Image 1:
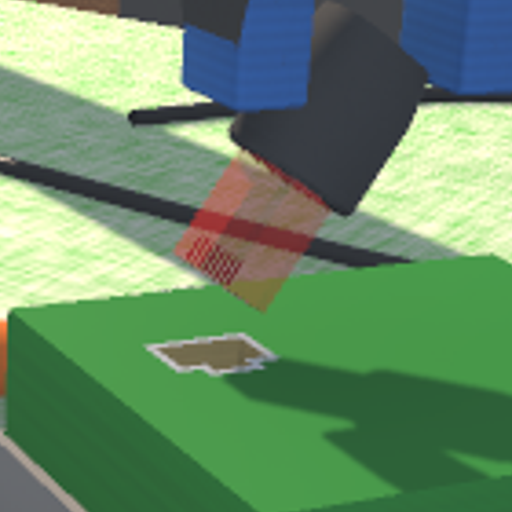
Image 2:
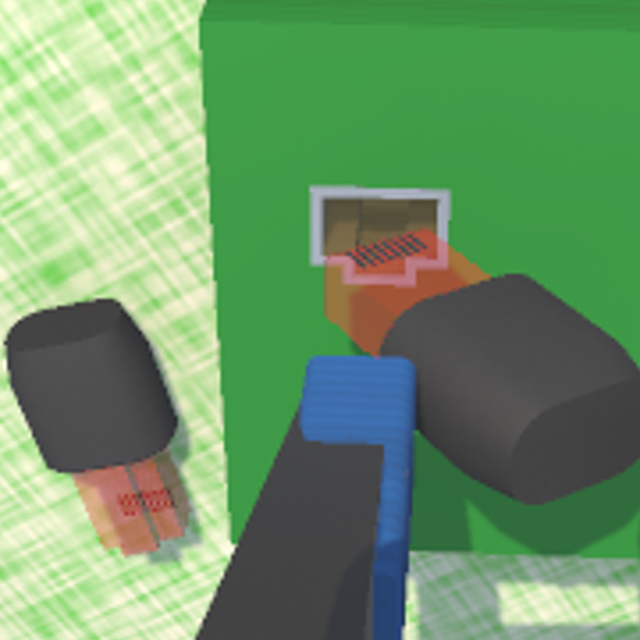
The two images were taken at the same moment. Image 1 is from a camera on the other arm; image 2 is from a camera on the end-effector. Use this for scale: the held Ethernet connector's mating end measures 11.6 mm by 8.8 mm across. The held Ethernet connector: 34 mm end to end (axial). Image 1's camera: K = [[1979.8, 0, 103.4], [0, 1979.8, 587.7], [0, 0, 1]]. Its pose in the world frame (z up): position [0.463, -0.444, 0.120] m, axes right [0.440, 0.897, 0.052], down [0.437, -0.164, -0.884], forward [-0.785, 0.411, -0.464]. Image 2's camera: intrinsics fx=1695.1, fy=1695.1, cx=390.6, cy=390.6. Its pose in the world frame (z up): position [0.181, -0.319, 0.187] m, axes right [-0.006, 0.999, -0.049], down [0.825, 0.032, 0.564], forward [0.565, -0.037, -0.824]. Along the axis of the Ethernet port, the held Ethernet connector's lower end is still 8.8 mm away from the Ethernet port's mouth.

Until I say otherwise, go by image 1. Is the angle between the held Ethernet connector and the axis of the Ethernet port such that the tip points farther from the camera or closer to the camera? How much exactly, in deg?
closer, 20 degrees

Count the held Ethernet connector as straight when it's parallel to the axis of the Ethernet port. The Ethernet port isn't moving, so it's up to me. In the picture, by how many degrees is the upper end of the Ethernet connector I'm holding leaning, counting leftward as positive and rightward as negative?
-29°

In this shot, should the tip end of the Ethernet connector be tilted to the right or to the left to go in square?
It should be tilted to the right.

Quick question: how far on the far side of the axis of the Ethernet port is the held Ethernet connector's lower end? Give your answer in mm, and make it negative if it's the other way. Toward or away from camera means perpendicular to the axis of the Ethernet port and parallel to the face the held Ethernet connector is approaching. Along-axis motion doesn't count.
0
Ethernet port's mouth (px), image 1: (211, 352)
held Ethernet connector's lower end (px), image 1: (217, 284)
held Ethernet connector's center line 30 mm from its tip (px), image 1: (357, 69)
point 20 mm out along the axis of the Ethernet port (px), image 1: (224, 193)
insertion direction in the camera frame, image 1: [-0.05, 0.88, 0.46]
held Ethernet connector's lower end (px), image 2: (375, 270)
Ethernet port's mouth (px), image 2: (379, 227)
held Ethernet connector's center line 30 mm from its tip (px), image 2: (555, 418)
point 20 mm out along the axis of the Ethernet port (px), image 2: (368, 331)
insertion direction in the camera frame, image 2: [0.05, -0.56, 0.82]
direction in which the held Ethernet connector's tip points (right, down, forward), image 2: [-0.53, -0.47, 0.71]
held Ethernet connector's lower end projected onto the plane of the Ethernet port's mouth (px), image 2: (380, 228)
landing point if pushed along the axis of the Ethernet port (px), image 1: (211, 352)
